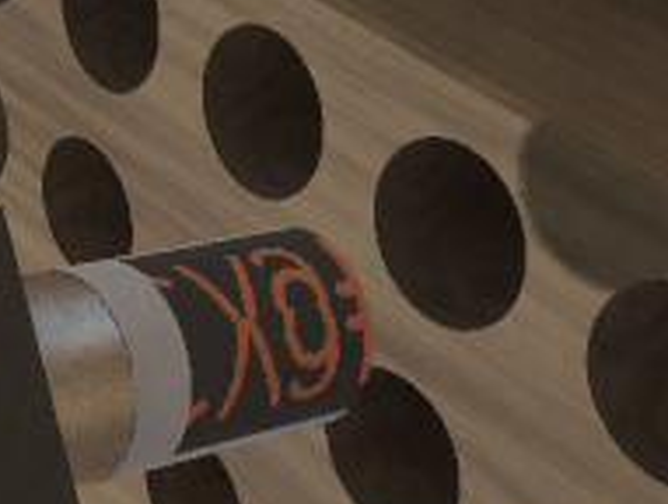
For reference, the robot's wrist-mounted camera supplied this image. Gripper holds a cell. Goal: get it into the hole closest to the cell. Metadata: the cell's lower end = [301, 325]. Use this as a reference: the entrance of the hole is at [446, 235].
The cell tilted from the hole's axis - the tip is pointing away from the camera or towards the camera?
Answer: away
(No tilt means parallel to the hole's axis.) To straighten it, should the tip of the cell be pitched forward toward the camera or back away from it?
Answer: The tip should be pitched forward toward the camera.
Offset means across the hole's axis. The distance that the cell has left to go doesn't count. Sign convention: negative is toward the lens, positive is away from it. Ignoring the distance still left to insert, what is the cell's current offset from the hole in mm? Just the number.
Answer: -1.8
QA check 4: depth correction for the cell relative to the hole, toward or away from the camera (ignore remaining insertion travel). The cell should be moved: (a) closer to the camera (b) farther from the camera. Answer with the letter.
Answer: b
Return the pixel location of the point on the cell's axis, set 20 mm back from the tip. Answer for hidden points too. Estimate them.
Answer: [77, 375]
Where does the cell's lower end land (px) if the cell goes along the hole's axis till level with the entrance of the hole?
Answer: [474, 262]
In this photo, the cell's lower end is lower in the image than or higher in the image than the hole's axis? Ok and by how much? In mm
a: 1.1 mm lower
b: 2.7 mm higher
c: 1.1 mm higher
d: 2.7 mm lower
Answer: d
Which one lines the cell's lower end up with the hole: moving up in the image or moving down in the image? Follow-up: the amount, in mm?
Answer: up, 2.7 mm
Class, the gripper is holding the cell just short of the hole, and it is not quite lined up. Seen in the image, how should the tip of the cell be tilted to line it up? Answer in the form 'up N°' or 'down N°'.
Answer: up 5°
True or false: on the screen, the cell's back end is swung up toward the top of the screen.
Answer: True
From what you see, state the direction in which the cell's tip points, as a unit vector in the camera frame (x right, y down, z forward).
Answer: [0.85, -0.16, 0.50]
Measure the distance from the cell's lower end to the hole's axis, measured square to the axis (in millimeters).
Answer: 3.2 mm
